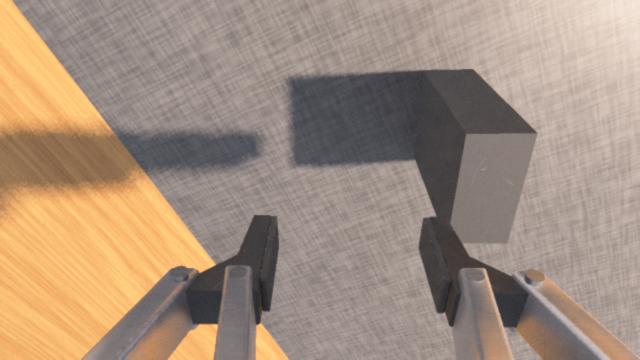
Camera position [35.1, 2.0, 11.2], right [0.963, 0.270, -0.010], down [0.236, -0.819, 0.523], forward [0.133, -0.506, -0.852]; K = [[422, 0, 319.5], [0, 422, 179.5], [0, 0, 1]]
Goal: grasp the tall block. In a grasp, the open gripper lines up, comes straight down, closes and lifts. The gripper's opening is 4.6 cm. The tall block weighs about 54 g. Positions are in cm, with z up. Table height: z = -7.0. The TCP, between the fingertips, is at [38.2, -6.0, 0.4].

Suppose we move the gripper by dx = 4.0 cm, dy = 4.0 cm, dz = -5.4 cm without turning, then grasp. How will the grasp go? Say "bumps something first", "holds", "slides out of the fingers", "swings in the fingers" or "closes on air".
holds

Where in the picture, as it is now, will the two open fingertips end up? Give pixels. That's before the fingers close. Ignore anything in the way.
[410, 91] and [526, 92]
